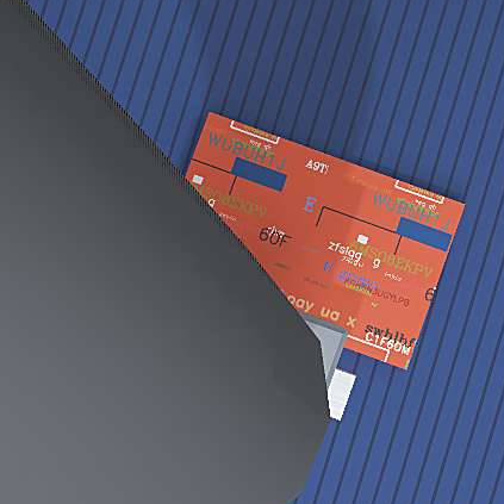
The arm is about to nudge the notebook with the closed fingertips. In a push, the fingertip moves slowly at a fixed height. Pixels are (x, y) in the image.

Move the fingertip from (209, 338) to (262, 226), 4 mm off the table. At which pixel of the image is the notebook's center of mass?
(306, 240)

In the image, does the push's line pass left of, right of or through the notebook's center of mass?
Left of it

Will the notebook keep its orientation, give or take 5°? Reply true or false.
false
